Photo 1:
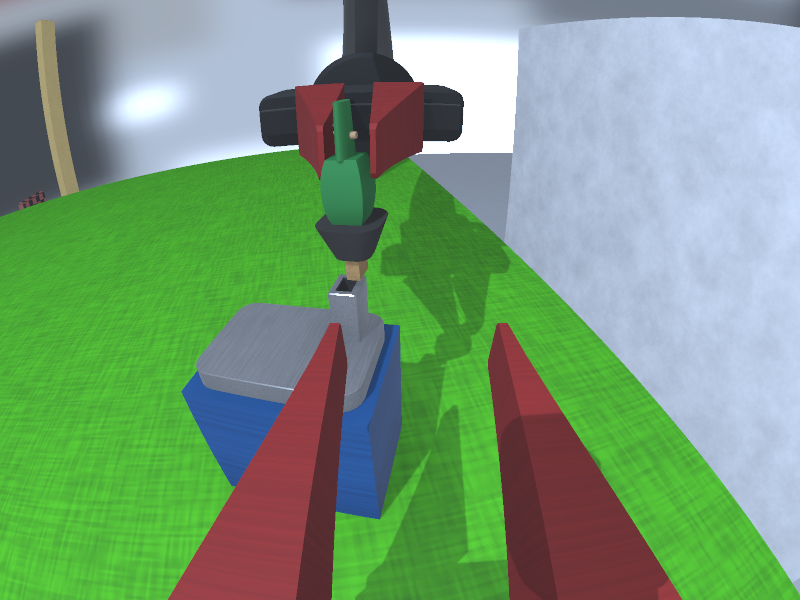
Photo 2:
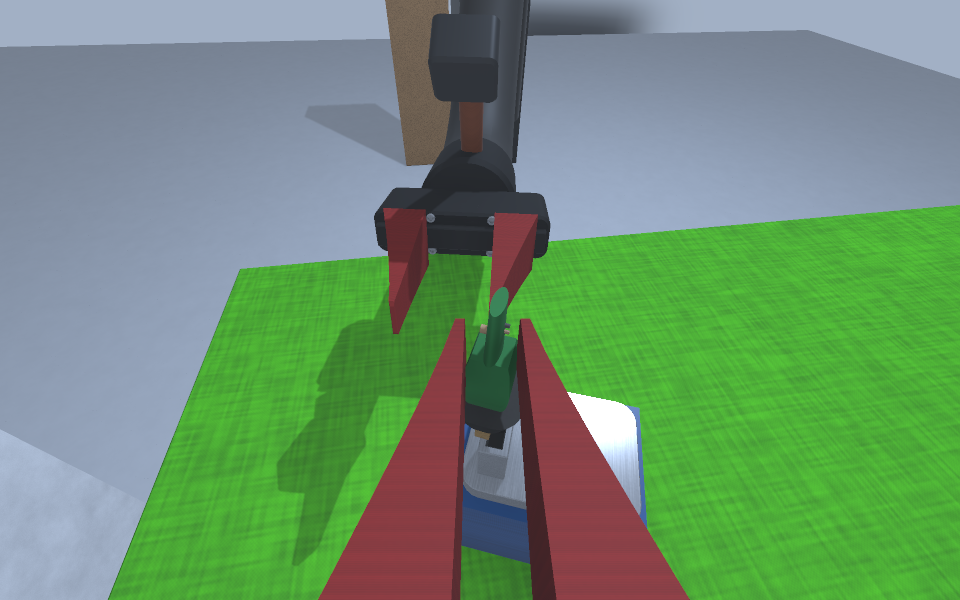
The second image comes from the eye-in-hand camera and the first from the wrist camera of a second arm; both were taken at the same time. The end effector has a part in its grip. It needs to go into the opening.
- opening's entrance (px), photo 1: [347, 284]
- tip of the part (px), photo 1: [357, 274]
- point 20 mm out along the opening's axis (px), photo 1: [342, 230]
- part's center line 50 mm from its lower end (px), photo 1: [343, 124]
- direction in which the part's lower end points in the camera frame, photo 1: [0.03, 0.82, 0.57]
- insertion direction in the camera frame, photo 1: [0.01, 0.84, 0.54]
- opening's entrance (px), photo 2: [496, 433]
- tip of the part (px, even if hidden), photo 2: [485, 426]
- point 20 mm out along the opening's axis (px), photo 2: [499, 404]
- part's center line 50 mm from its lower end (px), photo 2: [496, 323]
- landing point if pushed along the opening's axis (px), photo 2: [484, 432]
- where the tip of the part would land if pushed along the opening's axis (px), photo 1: [358, 284]
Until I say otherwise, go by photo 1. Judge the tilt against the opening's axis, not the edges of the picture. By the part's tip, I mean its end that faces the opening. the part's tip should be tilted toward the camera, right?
yes
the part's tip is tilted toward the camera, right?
no
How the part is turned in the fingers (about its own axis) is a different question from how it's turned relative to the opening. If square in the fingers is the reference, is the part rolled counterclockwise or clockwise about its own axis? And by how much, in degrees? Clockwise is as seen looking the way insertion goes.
clockwise, 16°
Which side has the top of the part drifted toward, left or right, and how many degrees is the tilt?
Left, 2°
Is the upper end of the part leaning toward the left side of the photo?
Yes
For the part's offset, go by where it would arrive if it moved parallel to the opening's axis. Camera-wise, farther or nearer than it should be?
Nearer
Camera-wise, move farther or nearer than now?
Farther
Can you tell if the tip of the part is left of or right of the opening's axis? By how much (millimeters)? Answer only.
right, 4 mm
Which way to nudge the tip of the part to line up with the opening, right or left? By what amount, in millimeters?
left, 4 mm
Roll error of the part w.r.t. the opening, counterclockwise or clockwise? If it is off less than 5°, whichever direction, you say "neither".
neither
